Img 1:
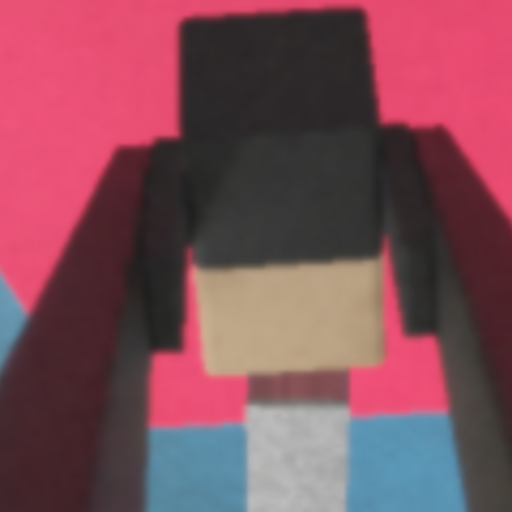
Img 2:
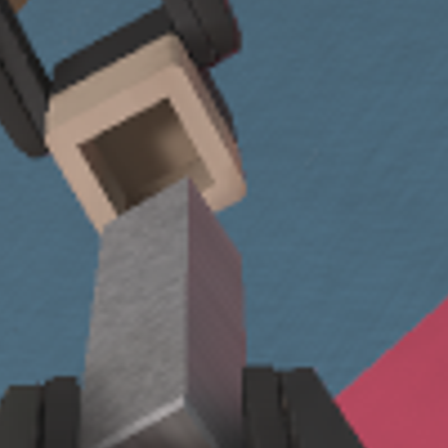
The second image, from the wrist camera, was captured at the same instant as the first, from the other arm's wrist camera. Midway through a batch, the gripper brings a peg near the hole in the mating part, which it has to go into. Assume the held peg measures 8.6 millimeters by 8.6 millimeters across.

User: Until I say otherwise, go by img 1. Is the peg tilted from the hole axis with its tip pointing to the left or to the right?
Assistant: right
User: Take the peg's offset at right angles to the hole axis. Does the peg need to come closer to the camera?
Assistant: Yes.
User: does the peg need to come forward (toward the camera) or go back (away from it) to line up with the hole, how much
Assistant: forward, 3.7 mm
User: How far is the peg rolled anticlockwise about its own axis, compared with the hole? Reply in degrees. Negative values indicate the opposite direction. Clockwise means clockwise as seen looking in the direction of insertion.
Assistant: 3.8
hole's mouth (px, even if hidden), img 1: (291, 305)
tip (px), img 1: (298, 364)
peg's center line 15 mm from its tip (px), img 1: (297, 477)
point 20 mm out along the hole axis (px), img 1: (301, 465)
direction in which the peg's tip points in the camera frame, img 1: [-0.01, -0.76, -0.65]
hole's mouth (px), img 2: (146, 165)
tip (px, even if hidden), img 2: (172, 239)
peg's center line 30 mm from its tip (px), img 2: (166, 388)
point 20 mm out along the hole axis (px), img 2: (151, 239)
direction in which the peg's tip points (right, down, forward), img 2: [0.03, -0.45, 0.89]
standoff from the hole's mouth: 1.12 cm
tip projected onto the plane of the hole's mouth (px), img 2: (168, 198)
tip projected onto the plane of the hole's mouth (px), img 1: (292, 271)
